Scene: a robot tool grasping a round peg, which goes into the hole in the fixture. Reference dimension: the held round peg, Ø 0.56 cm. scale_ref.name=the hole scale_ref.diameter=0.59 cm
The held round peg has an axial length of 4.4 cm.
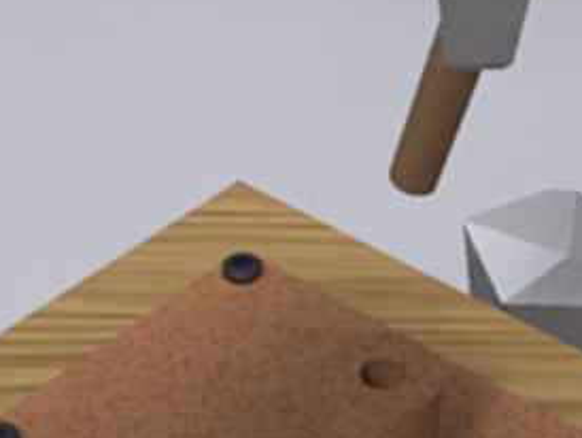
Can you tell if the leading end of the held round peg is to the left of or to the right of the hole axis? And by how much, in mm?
right, 2.8 mm

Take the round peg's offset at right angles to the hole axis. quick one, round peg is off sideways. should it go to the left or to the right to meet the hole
to the left
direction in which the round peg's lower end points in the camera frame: [-0.24, 0.56, 0.79]
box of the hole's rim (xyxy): [360, 356, 407, 388]
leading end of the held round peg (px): (413,177)
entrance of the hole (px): (383,372)

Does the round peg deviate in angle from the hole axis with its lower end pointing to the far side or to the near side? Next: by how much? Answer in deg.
far side, 10 degrees

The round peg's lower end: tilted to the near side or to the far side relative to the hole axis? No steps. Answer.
far side

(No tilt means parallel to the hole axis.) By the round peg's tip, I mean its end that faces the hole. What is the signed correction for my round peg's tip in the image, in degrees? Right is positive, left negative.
13°

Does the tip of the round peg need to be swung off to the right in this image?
Yes.
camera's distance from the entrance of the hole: 14.5 cm
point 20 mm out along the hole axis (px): (386,244)

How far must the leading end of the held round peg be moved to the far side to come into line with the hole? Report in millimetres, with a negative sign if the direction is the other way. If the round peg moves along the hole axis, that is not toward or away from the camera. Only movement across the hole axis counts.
-2.9
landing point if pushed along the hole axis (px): (406,357)
